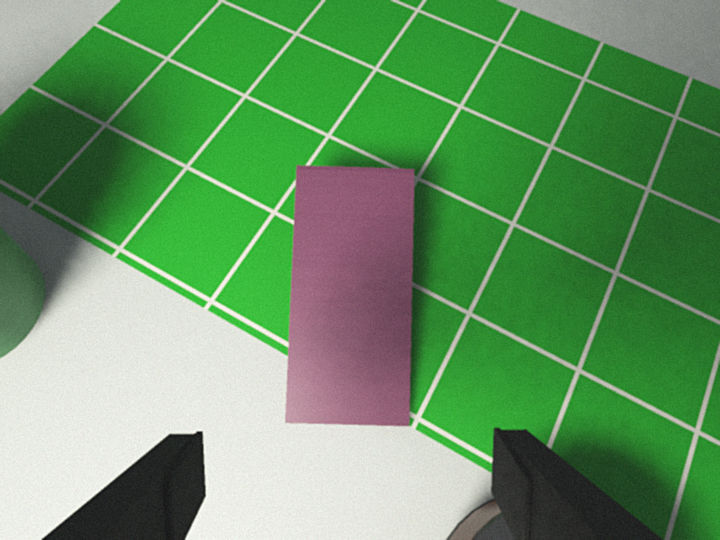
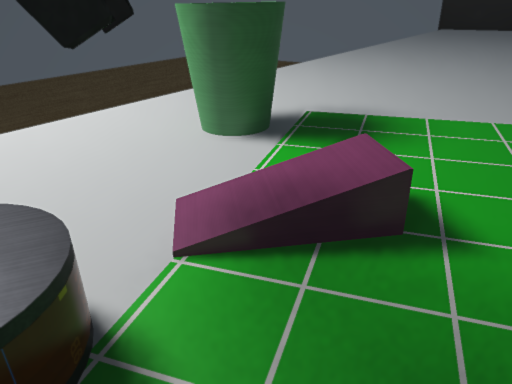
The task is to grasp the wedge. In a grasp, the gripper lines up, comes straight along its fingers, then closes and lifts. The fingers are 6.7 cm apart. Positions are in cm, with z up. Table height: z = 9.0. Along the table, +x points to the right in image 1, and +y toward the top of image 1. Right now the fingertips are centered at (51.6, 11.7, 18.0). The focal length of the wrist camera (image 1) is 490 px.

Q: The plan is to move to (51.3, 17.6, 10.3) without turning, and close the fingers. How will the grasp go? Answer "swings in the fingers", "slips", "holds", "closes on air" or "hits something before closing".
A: holds

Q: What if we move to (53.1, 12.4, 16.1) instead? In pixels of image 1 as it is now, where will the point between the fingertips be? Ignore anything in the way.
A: (405, 435)

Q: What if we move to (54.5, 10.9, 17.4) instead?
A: (469, 495)

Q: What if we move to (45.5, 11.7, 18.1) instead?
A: (85, 461)

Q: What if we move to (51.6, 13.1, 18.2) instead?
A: (349, 395)

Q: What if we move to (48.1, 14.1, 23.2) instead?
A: (124, 284)

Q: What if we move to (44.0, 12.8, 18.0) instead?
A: (33, 412)

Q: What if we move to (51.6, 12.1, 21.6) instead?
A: (349, 429)

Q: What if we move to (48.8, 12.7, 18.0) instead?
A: (236, 413)
